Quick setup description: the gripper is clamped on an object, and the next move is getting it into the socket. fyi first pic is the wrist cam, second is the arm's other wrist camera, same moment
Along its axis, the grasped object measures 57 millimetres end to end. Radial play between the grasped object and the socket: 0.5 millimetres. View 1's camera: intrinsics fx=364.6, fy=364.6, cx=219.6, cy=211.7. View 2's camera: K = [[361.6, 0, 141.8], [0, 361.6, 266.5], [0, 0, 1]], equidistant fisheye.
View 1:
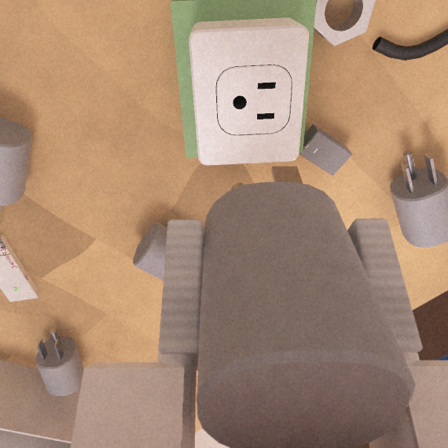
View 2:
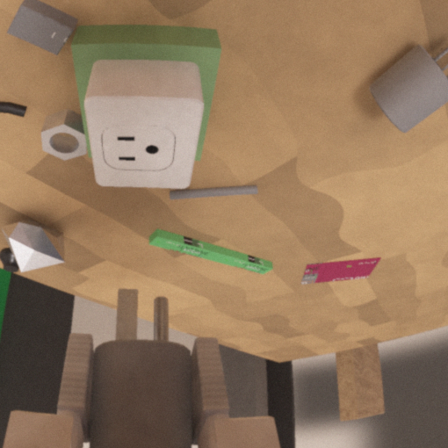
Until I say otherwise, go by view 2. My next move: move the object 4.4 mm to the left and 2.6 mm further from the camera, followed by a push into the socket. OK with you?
No. Tilt the object's rear end 3 degrees further from the camera, pivoting on its tip. Roll it 2 degrees anticlockwise, as seen from its rear end. Then make that move, and slide it straight in.
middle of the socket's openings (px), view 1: x=253, y=101
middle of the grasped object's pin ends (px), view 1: x=262, y=189
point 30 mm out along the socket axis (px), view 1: x=262, y=127
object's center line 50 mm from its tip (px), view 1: x=294, y=366
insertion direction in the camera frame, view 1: [-0.02, -0.55, 0.83]
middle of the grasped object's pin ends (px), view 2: x=143, y=297
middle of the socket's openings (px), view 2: x=138, y=149
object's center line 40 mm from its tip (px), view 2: x=140, y=421
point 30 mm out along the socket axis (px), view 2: x=135, y=205
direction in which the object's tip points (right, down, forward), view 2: [0.02, -0.88, 0.48]
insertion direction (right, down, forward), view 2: [0.03, -0.91, 0.42]
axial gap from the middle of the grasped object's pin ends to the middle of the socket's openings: 68.3 mm
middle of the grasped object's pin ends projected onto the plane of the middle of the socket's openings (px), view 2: x=148, y=145
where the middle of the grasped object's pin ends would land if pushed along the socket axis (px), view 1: x=243, y=108

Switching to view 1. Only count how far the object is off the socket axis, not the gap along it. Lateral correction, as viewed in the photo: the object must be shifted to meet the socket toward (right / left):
Right
